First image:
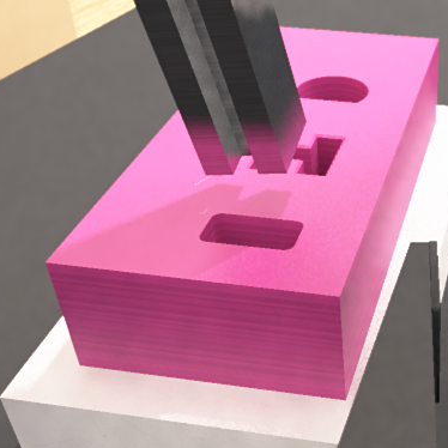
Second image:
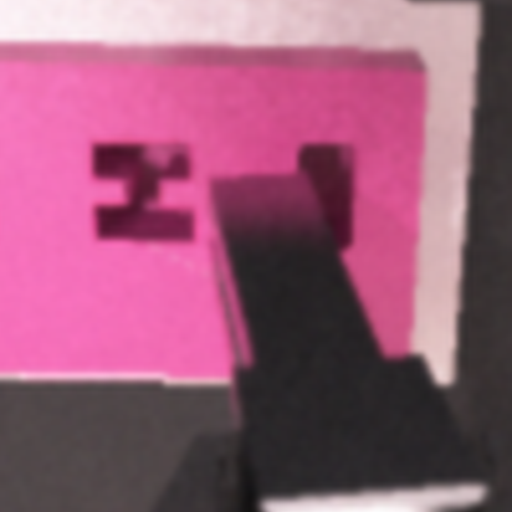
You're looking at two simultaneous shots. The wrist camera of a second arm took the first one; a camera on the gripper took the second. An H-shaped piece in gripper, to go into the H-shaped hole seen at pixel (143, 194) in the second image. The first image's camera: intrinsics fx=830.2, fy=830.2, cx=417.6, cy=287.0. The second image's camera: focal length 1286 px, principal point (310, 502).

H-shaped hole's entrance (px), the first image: (297, 152)
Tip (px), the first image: (257, 147)
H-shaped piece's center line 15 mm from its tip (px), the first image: (230, 70)
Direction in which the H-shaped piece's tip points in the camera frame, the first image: [0.14, 0.68, 0.71]
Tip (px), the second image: (257, 222)
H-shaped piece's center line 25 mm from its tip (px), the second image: (280, 298)
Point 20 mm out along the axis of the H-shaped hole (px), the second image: (126, 230)
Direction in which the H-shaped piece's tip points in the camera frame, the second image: [-0.16, -0.56, 0.81]
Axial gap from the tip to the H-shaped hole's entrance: 10 mm
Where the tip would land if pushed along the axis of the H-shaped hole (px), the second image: (259, 204)
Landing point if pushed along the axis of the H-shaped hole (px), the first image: (263, 199)
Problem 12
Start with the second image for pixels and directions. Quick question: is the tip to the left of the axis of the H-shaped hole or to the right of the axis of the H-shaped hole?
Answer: Right
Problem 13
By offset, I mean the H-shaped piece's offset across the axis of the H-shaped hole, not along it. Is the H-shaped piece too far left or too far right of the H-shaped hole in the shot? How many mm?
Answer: Right, 17 mm
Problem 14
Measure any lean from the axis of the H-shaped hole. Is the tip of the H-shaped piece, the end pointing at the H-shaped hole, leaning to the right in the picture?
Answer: No
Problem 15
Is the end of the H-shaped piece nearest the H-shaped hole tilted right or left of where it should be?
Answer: left
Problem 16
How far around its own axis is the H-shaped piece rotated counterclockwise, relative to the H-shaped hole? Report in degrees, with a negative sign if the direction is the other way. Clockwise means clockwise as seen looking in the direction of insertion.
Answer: +1.1
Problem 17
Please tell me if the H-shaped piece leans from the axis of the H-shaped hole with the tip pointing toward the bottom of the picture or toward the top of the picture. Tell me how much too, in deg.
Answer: Up, 7.5 deg
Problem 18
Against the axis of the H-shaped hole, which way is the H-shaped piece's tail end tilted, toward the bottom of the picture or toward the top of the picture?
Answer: Down
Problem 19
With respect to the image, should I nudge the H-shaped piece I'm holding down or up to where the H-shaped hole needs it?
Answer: up
